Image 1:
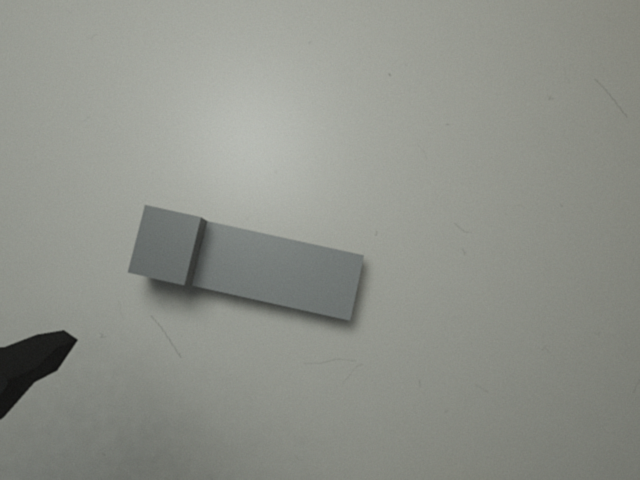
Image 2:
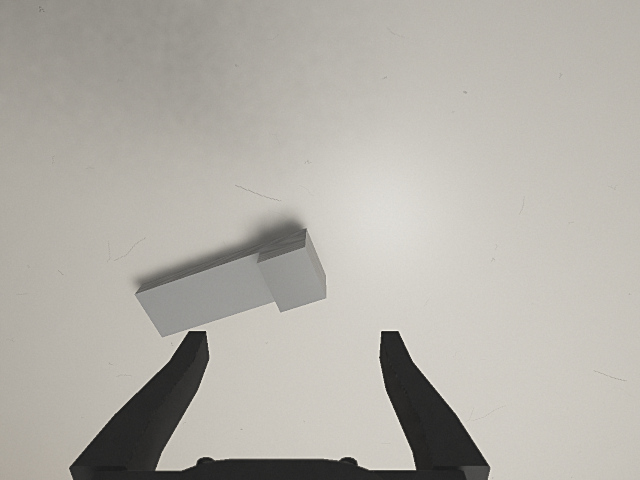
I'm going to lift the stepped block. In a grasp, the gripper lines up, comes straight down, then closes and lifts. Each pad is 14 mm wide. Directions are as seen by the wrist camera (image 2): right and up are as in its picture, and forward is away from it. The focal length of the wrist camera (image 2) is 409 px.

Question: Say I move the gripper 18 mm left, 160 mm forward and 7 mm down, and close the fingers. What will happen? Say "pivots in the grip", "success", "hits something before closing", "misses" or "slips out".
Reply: slips out

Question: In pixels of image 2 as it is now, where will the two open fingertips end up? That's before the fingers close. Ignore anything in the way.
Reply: [239, 302] and [327, 302]

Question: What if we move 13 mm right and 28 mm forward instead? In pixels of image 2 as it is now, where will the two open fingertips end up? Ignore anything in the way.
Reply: [250, 330] and [398, 330]

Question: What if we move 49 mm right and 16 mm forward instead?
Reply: [328, 335] and [485, 335]
